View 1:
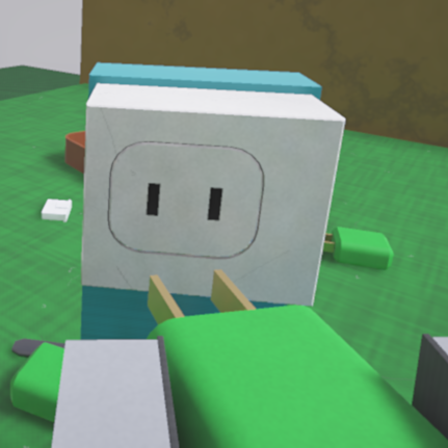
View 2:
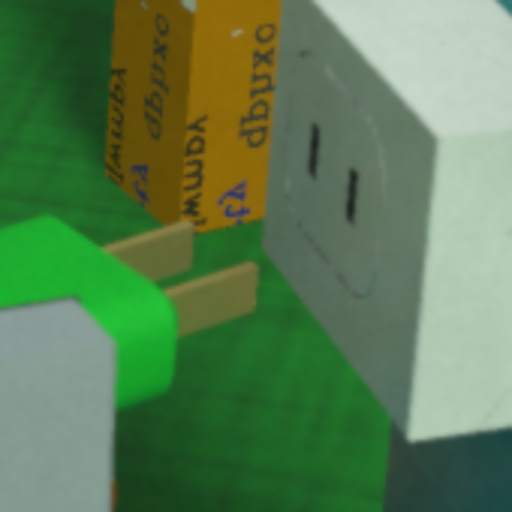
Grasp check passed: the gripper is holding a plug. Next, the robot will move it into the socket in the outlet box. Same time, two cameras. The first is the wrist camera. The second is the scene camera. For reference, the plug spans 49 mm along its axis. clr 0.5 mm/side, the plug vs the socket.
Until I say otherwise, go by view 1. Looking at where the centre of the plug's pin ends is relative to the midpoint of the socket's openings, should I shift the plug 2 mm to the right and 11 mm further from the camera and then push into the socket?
Not yet. That move goes the wrong way. Swing the plug's rear end 18° to the left and 3° nearer to the camera, pivoting on its tip. Shift the plug 2 mm to the right and 11 mm nearer to the camera. Then slide it straight in.
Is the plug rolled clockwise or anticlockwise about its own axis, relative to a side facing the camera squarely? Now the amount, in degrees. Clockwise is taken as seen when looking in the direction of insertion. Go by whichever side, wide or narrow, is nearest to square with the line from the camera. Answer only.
35° clockwise
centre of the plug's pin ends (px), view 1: [183, 286]
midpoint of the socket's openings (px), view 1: [183, 201]
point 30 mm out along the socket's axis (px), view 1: [195, 278]
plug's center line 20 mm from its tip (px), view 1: [233, 356]
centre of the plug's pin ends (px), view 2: [222, 264]
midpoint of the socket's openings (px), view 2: [332, 173]
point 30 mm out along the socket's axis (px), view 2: [107, 199]
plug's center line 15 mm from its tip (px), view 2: [128, 295]
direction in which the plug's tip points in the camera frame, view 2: [0.74, -0.19, 0.64]
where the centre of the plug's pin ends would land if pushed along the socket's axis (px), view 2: [326, 251]
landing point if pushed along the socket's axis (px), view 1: [179, 250]
